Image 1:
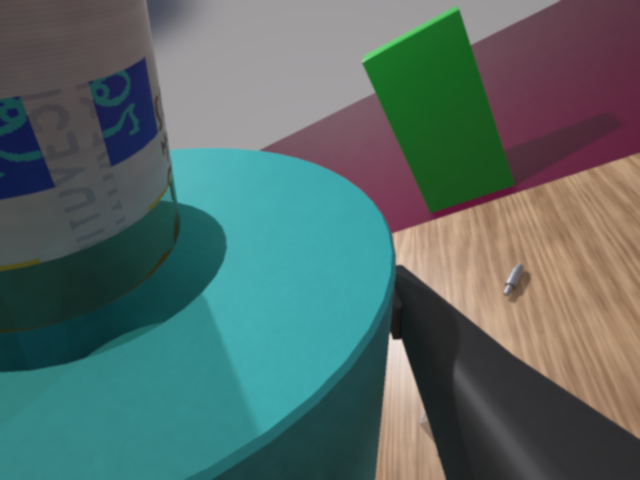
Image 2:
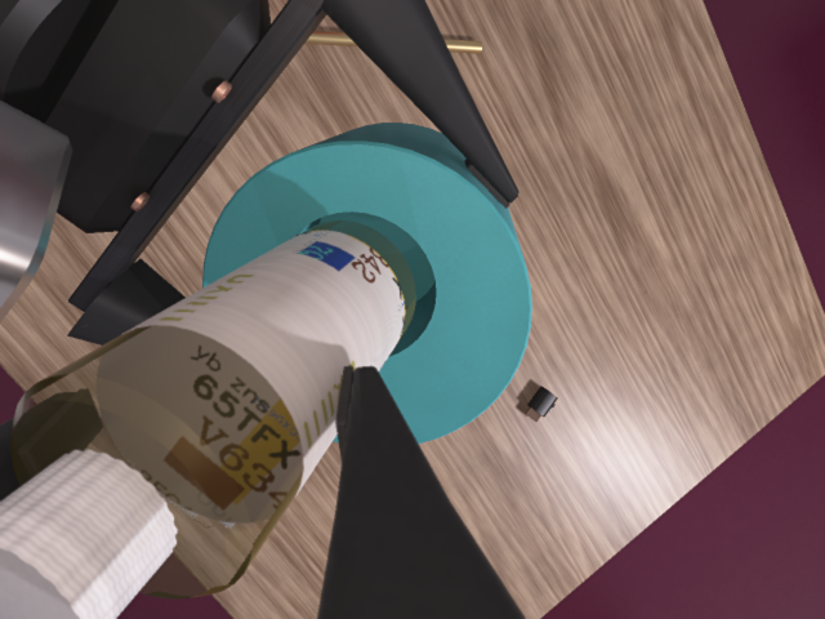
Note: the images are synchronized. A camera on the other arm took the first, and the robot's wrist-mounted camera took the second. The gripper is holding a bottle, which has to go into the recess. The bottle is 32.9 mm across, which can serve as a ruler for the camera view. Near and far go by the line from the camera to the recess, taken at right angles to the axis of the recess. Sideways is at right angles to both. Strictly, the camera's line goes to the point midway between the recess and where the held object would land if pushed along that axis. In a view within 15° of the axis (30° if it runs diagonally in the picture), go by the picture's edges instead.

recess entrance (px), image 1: [93, 262]
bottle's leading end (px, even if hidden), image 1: [57, 244]
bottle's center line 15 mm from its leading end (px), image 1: [14, 145]
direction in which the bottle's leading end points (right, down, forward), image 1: [-0.10, 0.76, 0.64]
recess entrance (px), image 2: [356, 291]
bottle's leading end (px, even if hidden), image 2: [351, 286]
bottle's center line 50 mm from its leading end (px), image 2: [226, 404]
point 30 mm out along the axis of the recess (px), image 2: [325, 347]
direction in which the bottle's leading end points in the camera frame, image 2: [0.27, -0.40, 0.88]
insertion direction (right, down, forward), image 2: [0.10, -0.40, 0.91]
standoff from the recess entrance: 5 mm
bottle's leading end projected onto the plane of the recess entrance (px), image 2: [356, 279]
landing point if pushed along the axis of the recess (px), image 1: [70, 272]
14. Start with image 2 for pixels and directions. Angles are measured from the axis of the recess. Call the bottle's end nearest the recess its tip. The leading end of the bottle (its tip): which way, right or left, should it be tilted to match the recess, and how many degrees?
Left, 8°
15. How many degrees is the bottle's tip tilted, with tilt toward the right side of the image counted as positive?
8°
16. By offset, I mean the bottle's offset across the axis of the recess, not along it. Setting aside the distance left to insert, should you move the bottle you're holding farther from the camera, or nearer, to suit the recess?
Farther
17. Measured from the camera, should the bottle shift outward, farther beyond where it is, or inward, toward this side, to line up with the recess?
Outward
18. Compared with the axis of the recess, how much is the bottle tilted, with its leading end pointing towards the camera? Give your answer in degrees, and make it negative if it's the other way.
5
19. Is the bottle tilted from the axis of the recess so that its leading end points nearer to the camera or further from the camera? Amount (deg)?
nearer, 5°
